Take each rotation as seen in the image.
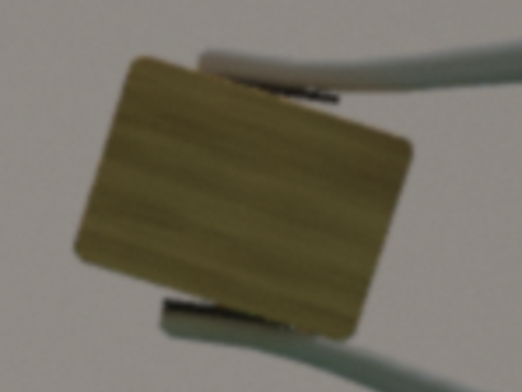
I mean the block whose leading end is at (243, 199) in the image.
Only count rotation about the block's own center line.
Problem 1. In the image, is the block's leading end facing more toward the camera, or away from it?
toward
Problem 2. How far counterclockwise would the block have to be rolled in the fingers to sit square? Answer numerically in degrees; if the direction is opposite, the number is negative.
9
